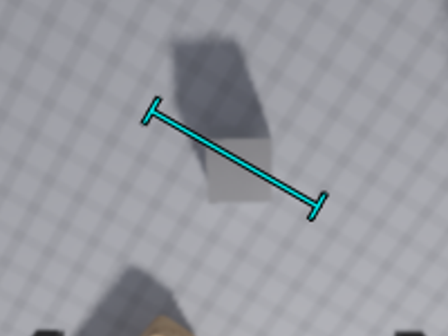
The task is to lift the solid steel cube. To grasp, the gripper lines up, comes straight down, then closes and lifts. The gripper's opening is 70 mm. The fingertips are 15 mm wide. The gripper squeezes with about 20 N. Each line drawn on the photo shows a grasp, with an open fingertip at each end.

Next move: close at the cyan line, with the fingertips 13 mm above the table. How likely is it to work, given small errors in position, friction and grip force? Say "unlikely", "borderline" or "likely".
likely
